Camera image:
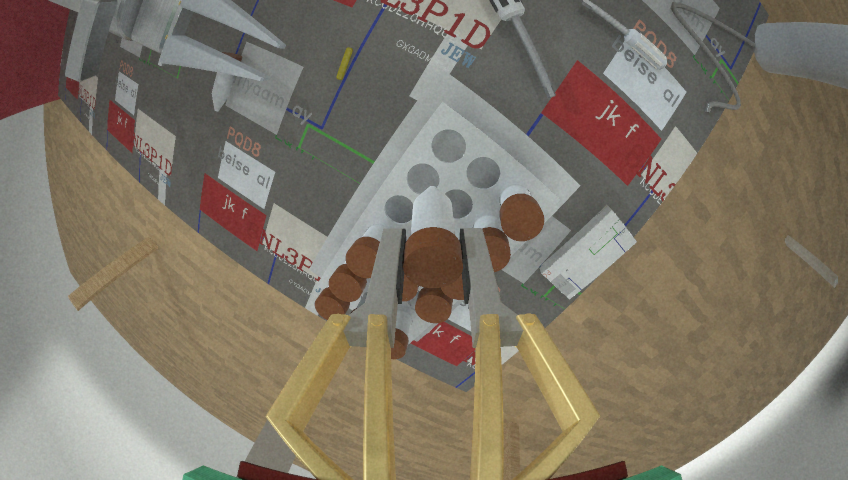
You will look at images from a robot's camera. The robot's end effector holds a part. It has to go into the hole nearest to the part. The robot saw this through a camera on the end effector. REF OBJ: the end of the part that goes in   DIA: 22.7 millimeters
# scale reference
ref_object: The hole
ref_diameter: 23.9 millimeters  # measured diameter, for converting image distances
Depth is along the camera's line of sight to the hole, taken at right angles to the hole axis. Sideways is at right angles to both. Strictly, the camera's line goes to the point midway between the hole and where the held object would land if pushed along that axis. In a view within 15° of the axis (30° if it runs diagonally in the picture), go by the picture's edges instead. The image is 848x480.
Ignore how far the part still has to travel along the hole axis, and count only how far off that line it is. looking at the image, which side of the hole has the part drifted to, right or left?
right
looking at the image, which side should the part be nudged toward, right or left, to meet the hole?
left
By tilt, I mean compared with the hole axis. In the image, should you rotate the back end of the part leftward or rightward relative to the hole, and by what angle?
Leftward, 13°
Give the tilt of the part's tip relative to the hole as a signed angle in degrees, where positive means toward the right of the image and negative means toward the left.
-13°
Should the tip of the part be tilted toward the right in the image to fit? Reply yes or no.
yes
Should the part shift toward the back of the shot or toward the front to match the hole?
Toward the back
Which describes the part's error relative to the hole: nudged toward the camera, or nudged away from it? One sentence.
It's nudged toward the camera.
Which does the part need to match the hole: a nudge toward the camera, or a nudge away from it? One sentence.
It needs a nudge away from the camera.
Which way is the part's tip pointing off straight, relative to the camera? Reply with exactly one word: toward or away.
toward
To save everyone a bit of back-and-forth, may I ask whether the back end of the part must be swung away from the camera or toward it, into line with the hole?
Toward
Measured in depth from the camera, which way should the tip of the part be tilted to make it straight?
Away from the camera
